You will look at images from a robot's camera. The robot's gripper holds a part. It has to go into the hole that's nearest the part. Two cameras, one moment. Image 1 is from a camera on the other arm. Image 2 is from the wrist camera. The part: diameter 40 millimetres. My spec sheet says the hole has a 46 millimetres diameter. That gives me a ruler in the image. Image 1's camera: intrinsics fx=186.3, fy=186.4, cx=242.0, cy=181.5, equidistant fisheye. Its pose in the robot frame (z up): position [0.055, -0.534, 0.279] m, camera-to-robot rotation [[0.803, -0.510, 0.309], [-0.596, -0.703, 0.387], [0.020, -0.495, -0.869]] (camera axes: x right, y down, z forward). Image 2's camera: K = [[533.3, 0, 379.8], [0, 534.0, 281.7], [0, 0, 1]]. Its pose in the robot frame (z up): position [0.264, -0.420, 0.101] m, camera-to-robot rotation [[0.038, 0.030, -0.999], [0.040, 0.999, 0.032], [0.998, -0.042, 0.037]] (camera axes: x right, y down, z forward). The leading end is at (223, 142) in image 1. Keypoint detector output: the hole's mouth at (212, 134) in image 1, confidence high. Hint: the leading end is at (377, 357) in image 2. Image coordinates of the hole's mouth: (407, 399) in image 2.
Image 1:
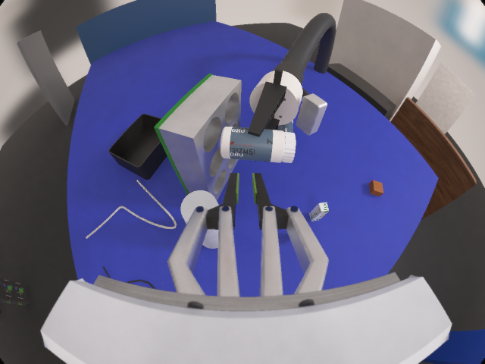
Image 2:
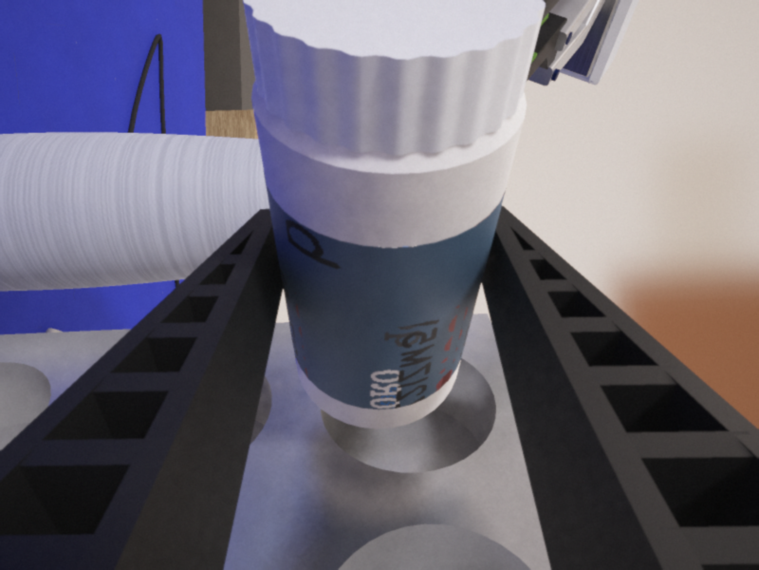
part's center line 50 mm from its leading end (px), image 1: (263, 145)
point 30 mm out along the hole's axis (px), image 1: (234, 141)
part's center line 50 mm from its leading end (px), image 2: (384, 204)
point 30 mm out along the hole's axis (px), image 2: (409, 306)
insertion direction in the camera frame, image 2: [0.01, 0.84, 0.54]
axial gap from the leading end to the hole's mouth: 14.4 mm
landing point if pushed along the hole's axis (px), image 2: (378, 399)
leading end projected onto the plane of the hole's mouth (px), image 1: (213, 139)

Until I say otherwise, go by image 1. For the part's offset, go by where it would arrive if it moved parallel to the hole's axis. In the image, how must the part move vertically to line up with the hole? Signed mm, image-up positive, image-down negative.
+5.3 mm

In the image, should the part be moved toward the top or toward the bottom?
Top

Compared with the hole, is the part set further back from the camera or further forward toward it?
Further back

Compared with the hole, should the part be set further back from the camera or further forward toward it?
Further forward

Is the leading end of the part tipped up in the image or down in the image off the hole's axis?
down

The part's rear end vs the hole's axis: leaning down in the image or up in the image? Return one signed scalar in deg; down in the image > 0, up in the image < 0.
-13.8

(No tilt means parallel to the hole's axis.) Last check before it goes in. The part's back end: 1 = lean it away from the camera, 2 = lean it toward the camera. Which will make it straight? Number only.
2

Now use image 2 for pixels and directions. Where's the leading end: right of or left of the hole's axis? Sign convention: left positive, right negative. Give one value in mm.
7.7
